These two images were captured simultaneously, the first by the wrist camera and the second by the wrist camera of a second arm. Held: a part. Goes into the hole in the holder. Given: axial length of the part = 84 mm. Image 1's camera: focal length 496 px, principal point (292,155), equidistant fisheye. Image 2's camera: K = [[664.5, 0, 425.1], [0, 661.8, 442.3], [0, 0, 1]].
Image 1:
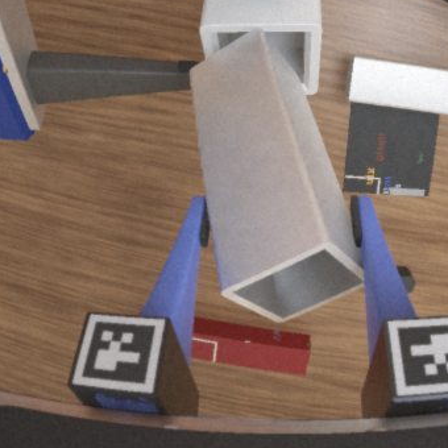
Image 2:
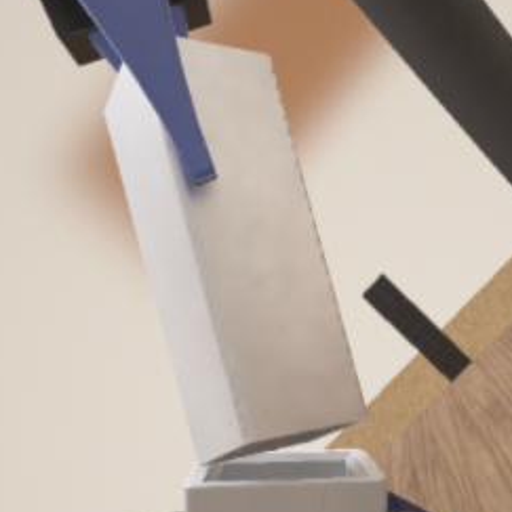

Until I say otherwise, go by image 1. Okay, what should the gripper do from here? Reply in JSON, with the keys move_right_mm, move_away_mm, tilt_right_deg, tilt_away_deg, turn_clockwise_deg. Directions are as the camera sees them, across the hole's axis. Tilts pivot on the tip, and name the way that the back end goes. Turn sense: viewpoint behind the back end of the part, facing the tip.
{"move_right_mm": 5.9, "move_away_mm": 0.2, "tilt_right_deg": -12, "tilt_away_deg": 15, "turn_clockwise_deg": 27}
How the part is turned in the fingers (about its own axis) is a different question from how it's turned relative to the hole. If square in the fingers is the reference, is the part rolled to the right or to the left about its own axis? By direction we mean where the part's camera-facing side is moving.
Left
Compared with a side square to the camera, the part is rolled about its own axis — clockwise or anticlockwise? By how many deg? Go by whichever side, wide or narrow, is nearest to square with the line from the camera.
21° anticlockwise
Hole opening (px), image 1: (262,63)
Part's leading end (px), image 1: (245,75)
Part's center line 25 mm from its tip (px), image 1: (257,123)
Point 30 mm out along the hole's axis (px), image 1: (259,134)
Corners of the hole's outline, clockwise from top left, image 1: (216,36), (305,35), (303,87), (225,87)
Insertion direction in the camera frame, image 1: [0.00, -0.88, 0.47]
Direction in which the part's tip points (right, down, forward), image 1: [-0.23, -0.73, 0.65]
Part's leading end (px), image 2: (283,442)
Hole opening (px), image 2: (286,464)
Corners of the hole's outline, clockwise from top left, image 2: (223,455), (345,452), (359,475), (212,479)
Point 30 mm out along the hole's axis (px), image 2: (284,335)
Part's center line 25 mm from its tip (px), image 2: (254,335)
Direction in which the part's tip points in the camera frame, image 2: [0.27, 0.96, -0.03]
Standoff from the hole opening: 6.1 mm
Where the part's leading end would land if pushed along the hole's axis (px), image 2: (283,469)
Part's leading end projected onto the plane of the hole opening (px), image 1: (246,62)
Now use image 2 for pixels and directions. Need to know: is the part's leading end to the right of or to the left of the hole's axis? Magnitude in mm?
0.7 mm left
